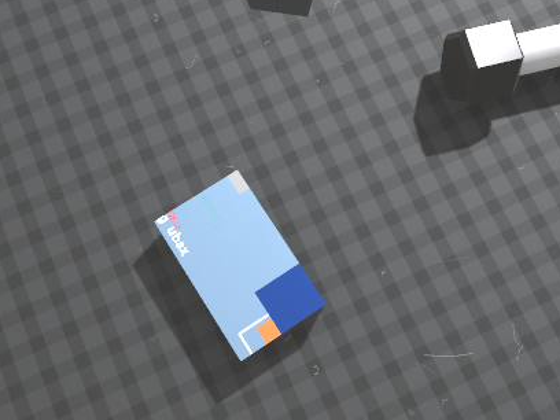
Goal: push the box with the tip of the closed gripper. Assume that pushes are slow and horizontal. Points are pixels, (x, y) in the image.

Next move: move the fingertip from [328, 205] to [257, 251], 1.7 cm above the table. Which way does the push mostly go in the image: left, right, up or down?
left

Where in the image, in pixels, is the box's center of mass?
[241, 264]

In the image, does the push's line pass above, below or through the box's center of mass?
Through it

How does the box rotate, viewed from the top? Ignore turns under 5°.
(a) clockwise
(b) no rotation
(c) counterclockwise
b
